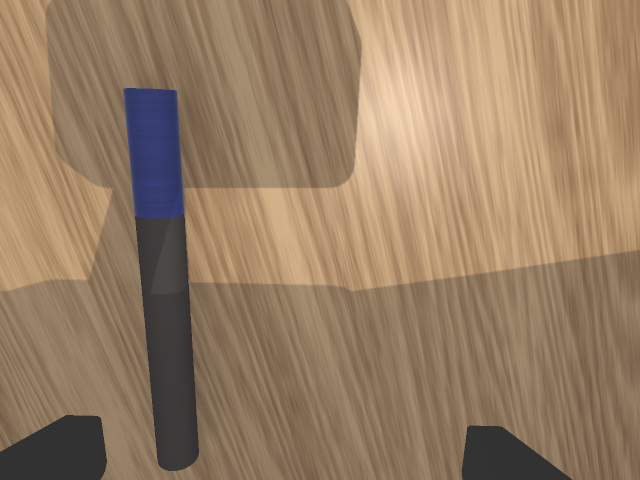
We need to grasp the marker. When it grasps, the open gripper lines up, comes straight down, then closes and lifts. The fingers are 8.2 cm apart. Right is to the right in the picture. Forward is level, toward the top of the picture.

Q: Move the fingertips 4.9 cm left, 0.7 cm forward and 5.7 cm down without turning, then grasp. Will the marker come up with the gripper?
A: No

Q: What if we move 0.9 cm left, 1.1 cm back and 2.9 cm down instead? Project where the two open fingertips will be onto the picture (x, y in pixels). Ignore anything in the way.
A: (125, 401) and (399, 408)

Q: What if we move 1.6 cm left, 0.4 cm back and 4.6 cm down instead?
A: (125, 351) and (373, 357)

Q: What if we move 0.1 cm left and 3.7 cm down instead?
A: (159, 354) and (425, 361)
